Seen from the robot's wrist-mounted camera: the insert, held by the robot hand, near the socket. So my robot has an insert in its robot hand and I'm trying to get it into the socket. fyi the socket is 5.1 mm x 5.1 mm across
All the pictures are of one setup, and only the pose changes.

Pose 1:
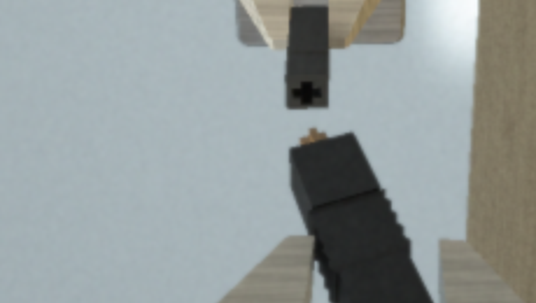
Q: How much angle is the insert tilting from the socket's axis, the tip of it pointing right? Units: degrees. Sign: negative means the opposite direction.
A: -18
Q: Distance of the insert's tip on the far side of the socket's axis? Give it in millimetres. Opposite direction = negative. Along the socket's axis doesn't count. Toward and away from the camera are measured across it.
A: -1.1
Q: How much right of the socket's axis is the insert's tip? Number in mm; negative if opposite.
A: 1.2
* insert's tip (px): (312, 137)

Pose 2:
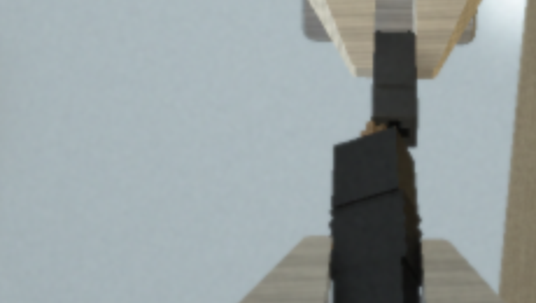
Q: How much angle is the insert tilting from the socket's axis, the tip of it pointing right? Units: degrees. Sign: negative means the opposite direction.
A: -2
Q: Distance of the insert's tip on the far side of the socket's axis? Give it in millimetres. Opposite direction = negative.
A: -0.8
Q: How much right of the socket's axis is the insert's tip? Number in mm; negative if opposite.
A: -3.4
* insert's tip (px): (374, 129)

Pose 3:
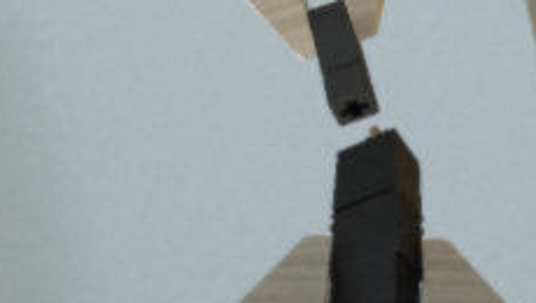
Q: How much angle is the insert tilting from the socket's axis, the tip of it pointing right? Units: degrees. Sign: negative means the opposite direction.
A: 12
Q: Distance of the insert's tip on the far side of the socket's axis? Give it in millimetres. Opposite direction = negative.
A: -2.0
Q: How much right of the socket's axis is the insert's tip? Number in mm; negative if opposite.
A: 2.9
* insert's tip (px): (379, 135)

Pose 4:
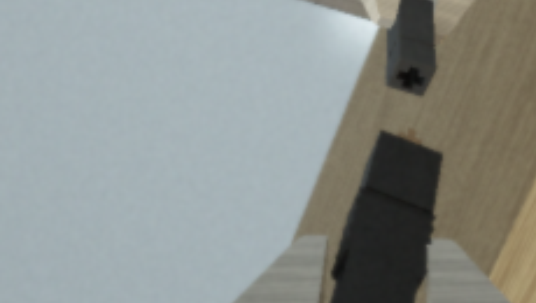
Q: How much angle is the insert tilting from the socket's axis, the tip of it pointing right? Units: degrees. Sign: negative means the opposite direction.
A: 9
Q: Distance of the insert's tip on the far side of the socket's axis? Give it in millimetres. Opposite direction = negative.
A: -4.2
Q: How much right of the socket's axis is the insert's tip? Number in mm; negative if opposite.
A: -0.5
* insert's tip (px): (408, 137)

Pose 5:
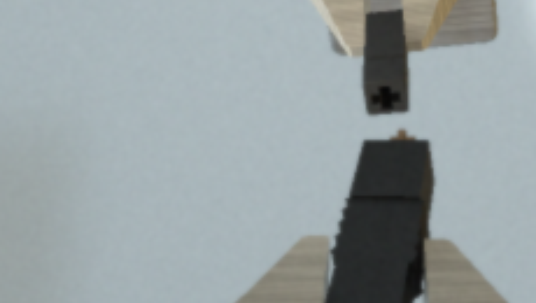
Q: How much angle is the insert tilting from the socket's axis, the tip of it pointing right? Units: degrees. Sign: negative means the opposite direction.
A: 9
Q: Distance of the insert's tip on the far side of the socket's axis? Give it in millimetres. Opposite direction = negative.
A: -0.3
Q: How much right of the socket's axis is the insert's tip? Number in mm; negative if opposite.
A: 3.1
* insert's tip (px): (403, 138)

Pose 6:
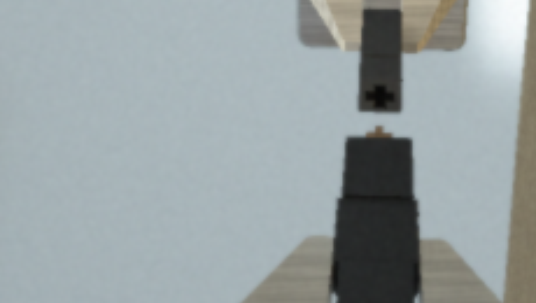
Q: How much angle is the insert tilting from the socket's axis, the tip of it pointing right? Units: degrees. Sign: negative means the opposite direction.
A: 0
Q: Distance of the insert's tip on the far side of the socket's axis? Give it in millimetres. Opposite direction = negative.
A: 0.0
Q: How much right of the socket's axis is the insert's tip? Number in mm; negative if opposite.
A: 0.0
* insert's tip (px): (379, 135)

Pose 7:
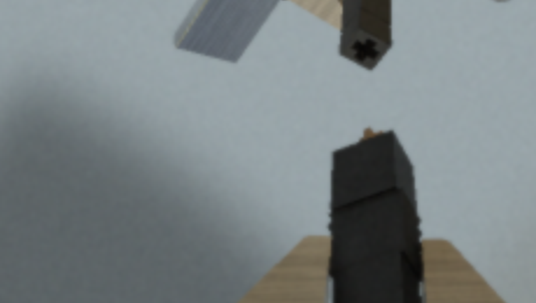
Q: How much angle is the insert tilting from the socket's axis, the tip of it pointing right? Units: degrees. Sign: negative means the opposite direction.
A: -2
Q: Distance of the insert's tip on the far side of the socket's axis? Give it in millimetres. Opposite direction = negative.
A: 0.8
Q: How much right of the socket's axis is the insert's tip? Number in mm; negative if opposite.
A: 1.6
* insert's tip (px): (372, 137)

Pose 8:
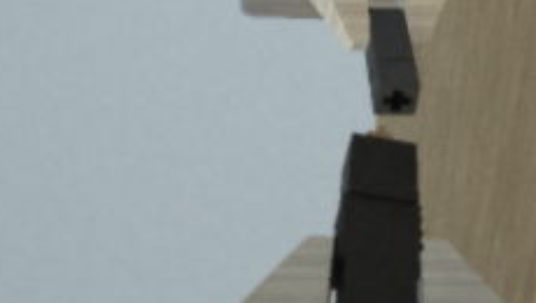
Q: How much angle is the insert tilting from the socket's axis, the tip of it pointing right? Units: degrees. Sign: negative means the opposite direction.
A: 7
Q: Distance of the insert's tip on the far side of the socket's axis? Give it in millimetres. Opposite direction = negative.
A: -3.4
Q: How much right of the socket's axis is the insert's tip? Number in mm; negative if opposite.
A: -4.0
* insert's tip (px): (379, 135)
